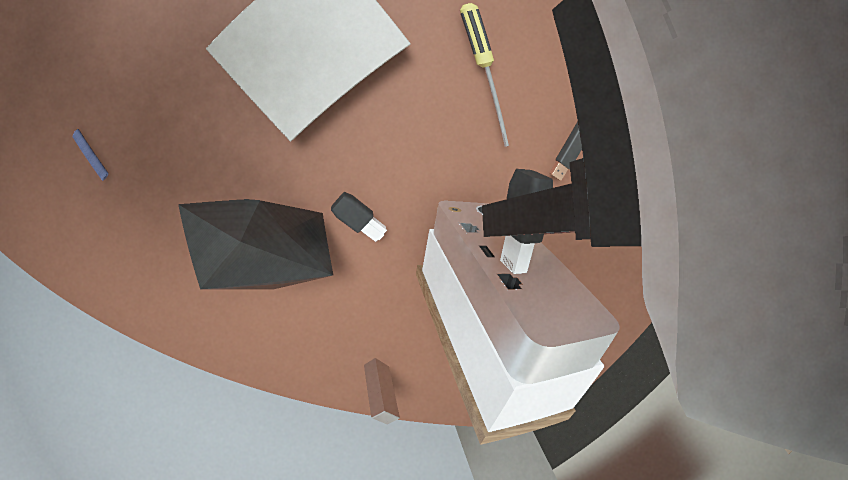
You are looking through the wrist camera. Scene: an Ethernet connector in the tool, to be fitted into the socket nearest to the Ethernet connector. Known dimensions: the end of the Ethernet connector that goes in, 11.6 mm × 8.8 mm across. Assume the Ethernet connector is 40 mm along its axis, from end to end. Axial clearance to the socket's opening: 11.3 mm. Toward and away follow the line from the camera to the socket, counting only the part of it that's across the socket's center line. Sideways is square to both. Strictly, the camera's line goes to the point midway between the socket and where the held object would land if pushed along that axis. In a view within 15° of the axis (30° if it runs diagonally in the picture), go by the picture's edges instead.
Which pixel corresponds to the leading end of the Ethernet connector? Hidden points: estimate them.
(513, 266)

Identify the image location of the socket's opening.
(509, 281)

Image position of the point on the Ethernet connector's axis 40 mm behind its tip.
(533, 174)

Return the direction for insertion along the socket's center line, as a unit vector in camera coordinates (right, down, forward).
[-0.15, 0.88, 0.46]

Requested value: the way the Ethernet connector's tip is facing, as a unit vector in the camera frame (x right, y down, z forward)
[-0.10, 0.90, 0.42]

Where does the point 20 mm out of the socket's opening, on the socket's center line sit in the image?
(521, 243)

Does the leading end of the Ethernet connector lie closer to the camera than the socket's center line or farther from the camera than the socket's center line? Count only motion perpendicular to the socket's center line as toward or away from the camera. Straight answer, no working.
closer

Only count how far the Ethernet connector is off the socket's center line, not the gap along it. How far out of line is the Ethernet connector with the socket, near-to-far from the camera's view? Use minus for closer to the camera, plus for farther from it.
-6.5 mm

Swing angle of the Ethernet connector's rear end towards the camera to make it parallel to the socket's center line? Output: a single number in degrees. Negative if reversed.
1.4

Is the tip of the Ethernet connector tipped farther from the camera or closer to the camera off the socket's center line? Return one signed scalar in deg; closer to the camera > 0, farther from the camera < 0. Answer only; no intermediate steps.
1.4

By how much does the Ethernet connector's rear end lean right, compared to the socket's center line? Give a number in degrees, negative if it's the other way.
-3.9

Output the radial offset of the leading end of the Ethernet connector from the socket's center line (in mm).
6.5 mm
